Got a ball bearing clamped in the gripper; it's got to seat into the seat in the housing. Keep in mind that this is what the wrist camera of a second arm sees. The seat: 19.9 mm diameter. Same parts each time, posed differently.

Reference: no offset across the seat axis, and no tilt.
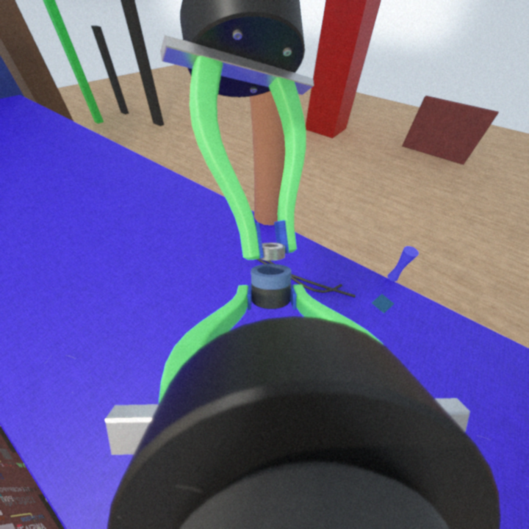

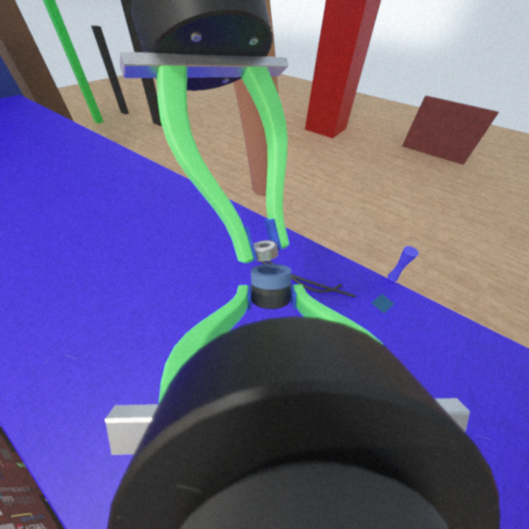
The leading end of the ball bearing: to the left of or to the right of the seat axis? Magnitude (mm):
4 mm left

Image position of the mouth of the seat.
(271,270)

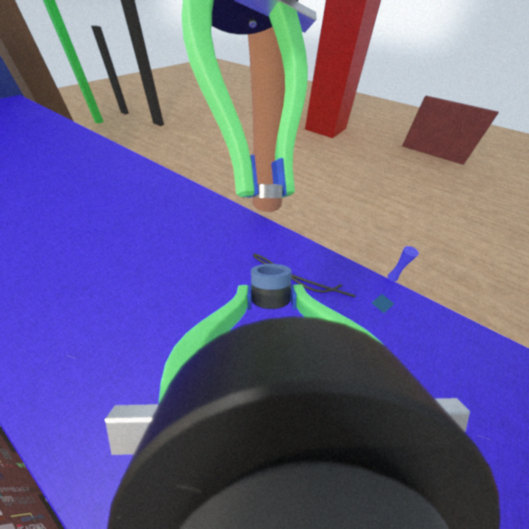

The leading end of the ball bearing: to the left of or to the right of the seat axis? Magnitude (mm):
3 mm left

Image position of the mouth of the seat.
(271,270)

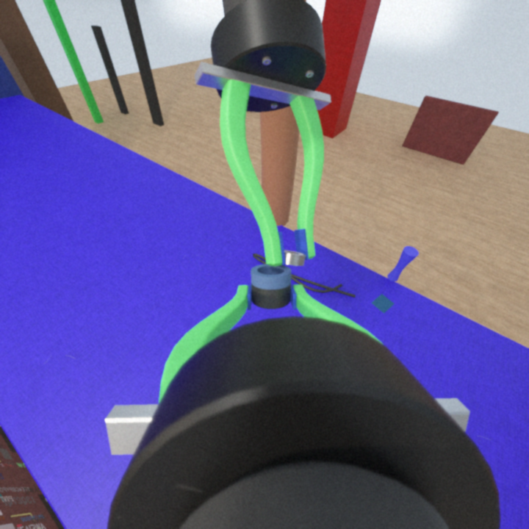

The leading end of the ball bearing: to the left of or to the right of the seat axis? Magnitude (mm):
14 mm right

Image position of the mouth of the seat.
(271,270)

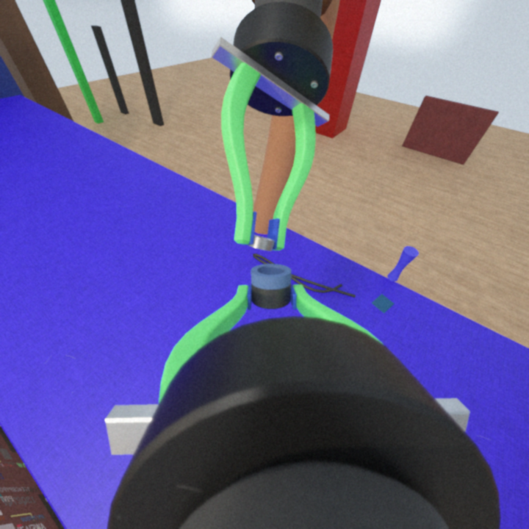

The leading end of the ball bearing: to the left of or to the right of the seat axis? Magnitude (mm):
8 mm left

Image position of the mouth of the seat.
(271,270)

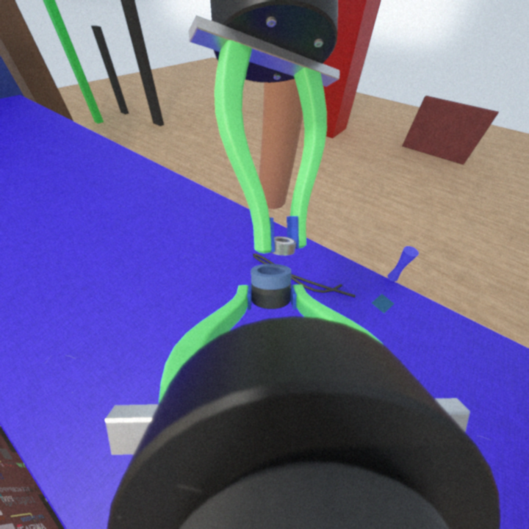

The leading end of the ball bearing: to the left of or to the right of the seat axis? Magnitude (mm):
7 mm right

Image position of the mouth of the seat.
(271,270)

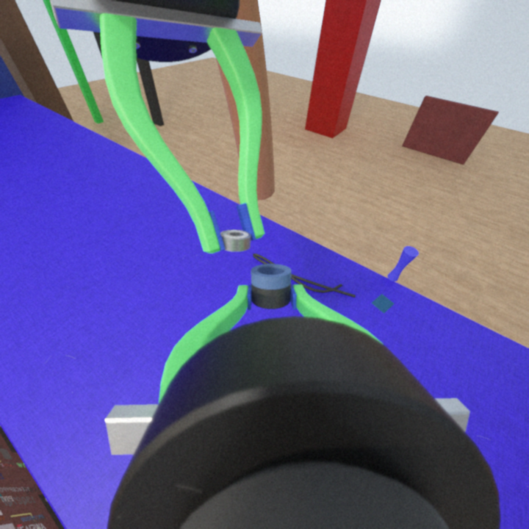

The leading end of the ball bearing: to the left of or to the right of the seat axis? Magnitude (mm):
24 mm left

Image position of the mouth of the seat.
(271,270)
